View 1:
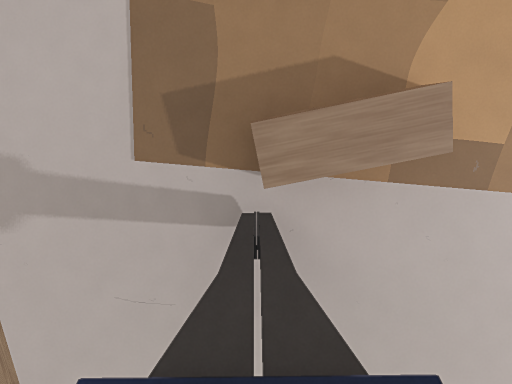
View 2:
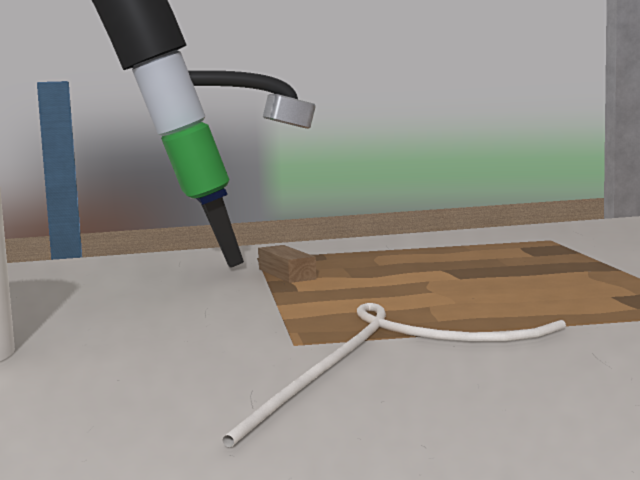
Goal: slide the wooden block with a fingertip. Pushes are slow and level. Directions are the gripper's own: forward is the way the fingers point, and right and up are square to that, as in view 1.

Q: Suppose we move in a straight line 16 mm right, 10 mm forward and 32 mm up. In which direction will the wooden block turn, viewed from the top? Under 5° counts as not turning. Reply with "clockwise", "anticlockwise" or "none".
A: clockwise

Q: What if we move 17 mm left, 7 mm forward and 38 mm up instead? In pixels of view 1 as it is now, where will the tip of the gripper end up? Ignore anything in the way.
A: (213, 140)
